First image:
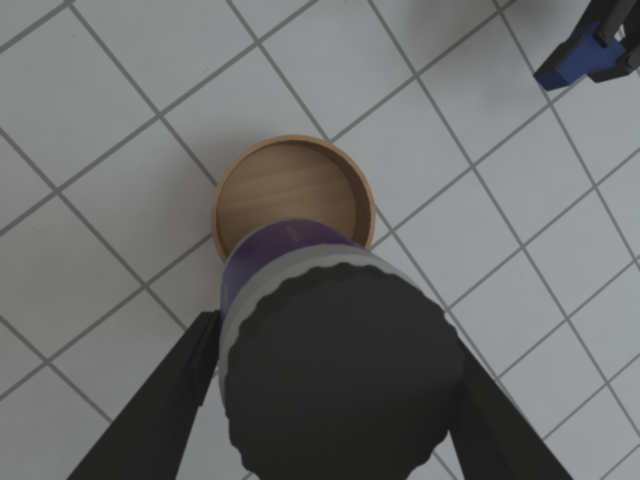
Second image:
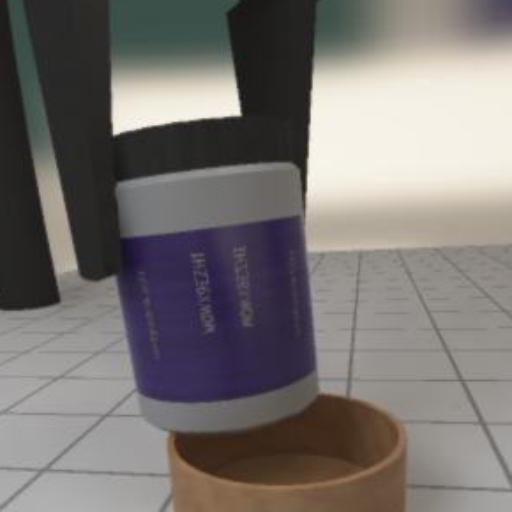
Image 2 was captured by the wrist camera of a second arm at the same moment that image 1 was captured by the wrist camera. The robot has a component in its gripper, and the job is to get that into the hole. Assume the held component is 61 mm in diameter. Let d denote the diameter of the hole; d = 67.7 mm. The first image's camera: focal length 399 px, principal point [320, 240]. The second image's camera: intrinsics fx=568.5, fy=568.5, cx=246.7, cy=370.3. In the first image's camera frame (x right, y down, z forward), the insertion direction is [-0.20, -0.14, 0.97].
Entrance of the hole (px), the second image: [284, 431]
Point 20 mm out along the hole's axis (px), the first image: [303, 224]
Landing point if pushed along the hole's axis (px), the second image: [231, 407]
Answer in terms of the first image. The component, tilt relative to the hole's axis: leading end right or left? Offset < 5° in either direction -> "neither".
neither
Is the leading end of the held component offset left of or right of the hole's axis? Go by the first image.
Left
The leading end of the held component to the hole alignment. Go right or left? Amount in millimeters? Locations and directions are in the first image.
Right, 2 mm
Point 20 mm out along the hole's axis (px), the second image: [282, 368]
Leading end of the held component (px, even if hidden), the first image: [292, 285]
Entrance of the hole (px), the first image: [296, 219]
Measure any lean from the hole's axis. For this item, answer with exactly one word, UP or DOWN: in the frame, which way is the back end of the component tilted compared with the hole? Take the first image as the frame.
DOWN
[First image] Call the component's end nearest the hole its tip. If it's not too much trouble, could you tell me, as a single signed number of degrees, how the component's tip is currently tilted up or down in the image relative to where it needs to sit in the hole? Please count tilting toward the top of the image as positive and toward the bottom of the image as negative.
+3°
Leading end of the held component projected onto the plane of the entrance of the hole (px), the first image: [291, 284]
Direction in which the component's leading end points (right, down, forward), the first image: [-0.23, -0.19, 0.95]
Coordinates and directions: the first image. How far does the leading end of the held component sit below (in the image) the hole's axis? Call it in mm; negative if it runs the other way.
+28
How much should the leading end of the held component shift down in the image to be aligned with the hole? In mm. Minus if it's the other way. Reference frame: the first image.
-28
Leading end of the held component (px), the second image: [230, 402]
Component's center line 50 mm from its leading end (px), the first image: [318, 332]
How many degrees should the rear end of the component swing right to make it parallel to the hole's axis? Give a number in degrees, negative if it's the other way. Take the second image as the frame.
+4
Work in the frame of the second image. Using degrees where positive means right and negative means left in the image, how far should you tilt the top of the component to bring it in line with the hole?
4°
